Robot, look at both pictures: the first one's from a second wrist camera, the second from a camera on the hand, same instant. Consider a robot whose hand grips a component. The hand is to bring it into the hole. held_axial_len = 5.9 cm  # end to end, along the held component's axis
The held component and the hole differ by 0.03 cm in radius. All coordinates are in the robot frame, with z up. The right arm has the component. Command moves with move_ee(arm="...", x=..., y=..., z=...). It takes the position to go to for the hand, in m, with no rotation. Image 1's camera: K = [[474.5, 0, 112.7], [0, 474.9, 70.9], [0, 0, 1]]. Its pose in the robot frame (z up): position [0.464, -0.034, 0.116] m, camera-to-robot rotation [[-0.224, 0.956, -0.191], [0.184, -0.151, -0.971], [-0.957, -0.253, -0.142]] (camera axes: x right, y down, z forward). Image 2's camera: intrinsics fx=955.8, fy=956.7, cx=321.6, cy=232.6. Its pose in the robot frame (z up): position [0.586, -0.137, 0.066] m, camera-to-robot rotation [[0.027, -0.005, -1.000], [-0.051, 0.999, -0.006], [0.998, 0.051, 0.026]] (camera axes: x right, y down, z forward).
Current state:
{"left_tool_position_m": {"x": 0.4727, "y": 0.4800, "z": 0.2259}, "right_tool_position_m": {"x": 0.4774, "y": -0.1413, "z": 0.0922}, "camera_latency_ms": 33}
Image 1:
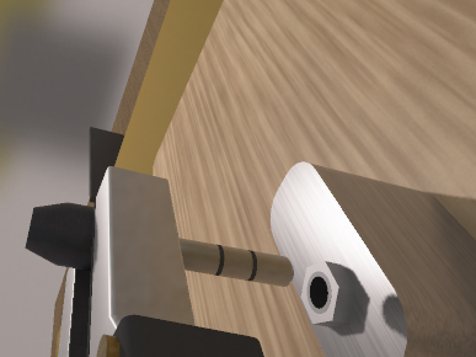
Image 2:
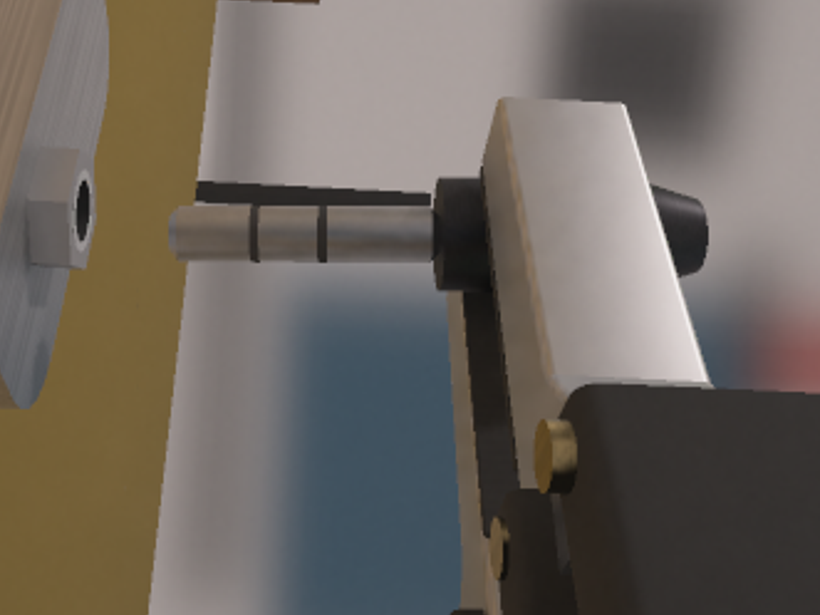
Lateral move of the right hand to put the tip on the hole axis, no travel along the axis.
move_ee(arm="right", x=0.4806, y=-0.1433, z=0.0922)
